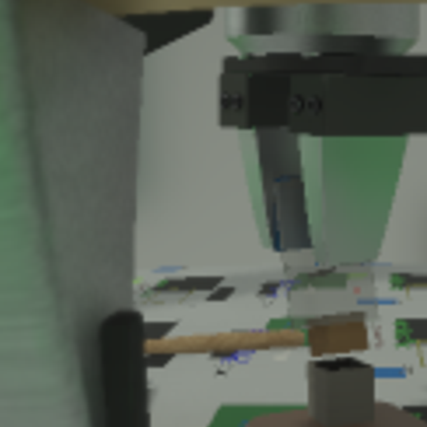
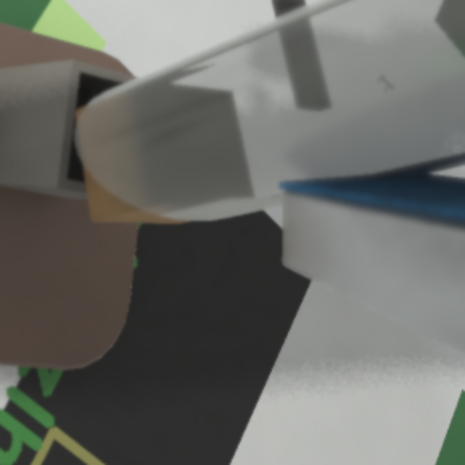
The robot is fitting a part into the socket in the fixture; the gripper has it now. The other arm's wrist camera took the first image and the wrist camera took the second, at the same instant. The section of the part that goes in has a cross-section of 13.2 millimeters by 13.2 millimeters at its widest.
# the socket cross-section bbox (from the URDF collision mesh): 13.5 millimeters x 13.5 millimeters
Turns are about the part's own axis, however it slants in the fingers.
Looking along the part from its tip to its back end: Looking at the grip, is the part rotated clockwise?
no
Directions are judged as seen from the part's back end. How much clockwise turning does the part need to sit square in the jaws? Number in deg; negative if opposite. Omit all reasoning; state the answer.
-6
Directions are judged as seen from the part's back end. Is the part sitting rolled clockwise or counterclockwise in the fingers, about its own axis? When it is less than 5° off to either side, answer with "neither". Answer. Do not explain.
clockwise
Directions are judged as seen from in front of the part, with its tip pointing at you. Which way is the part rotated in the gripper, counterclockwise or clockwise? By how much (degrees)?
counterclockwise, 6°
